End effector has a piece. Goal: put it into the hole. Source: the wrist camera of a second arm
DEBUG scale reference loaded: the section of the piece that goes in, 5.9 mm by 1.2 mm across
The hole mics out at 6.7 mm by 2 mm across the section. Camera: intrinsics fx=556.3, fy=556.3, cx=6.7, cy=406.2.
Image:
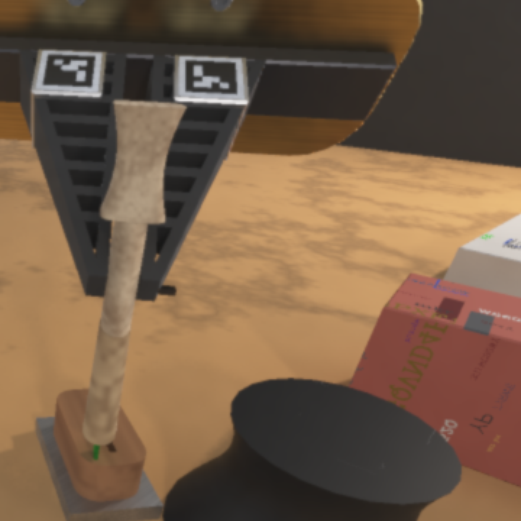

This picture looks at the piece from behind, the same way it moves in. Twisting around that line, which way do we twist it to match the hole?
Counterclockwise.
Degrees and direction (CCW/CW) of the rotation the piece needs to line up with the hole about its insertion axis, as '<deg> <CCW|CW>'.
18 CCW
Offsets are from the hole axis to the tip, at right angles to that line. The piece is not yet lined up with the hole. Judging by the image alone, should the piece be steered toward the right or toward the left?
Toward the right
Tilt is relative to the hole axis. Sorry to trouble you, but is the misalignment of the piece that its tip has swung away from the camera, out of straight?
No
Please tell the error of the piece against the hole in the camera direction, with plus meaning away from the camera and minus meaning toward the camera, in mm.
-6 mm
